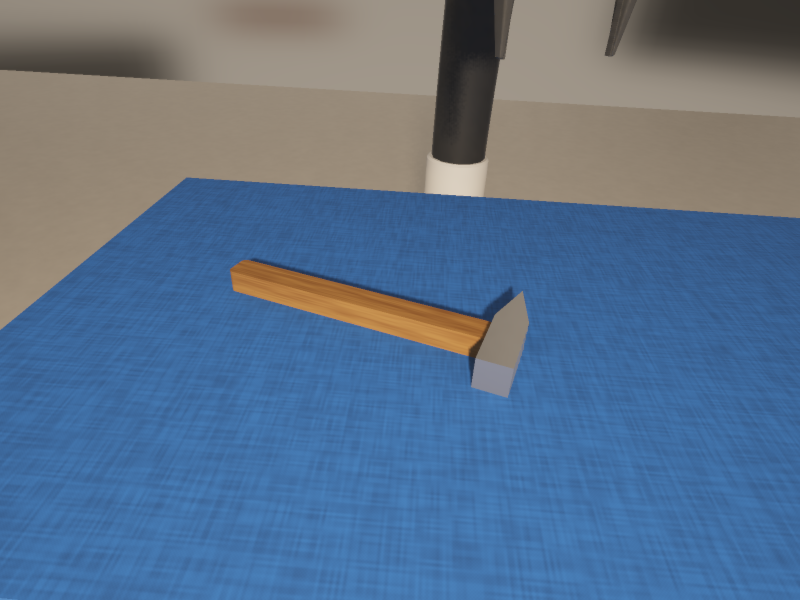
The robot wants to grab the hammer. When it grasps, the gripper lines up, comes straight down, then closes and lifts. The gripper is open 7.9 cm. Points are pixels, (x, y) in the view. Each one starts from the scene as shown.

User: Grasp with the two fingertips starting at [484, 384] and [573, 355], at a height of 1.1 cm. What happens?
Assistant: A finger catches its edge, and pushes it aside.

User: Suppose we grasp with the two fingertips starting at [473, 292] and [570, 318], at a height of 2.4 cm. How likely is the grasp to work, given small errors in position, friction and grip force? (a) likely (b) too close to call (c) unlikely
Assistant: b
